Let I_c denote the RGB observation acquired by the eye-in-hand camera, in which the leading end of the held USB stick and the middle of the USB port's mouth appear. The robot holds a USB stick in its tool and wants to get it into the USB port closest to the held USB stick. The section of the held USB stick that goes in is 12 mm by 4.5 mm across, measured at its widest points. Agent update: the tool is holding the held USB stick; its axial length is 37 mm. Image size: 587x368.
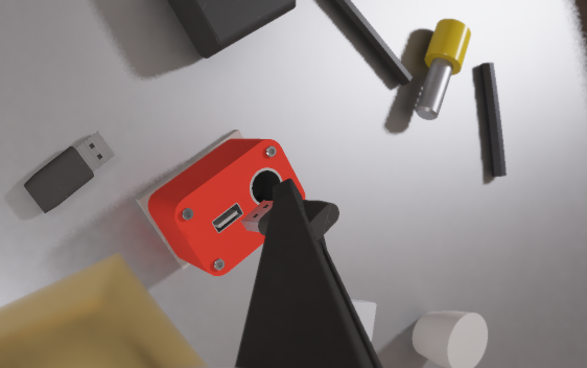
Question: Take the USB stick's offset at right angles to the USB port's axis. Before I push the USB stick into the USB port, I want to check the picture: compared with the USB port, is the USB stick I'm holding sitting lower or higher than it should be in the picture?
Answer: higher
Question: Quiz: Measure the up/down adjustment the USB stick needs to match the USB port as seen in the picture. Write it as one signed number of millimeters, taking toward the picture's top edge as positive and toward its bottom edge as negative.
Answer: -3.6 mm
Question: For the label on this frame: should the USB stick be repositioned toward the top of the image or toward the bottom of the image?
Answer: Bottom
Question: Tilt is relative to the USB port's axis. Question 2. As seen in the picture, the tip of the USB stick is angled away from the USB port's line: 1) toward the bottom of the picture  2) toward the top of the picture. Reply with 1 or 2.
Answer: 1
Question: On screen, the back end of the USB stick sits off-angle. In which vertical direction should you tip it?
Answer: Down
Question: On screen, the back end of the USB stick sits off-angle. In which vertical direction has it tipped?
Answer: Up
